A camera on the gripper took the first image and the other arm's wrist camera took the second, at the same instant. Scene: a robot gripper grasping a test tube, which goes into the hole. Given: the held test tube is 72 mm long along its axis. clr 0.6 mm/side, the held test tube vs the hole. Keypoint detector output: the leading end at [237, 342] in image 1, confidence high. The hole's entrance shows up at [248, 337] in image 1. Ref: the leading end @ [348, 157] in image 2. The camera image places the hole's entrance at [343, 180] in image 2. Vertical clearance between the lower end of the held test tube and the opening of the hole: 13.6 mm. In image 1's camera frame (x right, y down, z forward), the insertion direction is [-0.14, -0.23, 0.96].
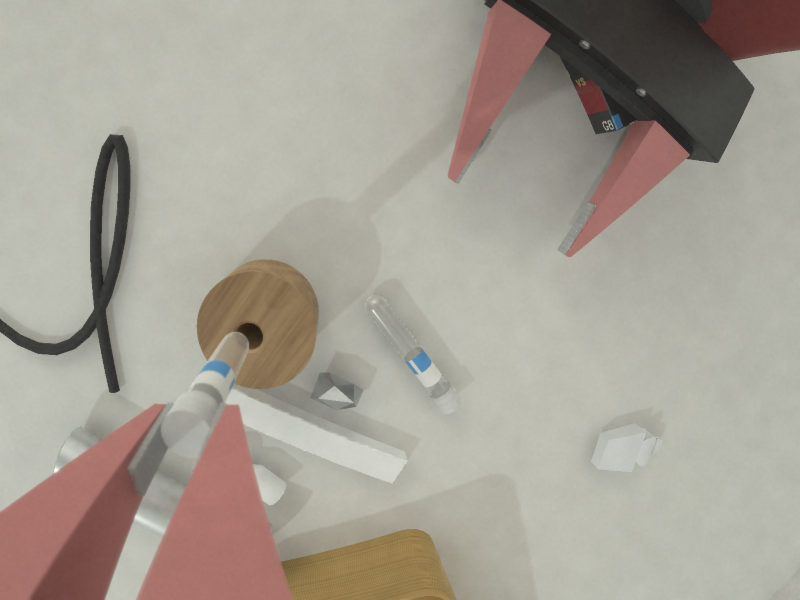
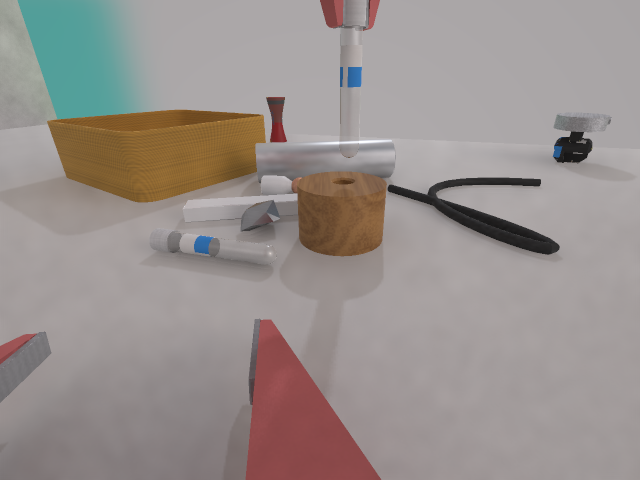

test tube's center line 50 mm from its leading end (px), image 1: [207, 396]
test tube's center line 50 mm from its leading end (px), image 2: [351, 53]
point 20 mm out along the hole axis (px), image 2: [343, 145]
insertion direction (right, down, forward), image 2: [0.01, 0.90, 0.44]
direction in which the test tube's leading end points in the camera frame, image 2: [0.02, 0.88, 0.47]
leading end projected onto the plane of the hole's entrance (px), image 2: [348, 181]
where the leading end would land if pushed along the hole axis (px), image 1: [244, 331]
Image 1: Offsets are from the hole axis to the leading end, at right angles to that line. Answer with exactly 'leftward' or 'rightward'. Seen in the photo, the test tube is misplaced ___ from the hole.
leftward
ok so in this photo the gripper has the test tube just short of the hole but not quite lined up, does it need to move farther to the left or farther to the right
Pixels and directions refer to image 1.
farther to the right
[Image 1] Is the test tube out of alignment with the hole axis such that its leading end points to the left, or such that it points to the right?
left
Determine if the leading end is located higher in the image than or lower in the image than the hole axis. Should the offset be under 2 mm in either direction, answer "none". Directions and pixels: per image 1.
higher
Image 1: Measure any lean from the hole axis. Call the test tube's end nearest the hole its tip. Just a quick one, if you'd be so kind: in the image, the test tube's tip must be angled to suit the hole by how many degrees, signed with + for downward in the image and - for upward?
-2°
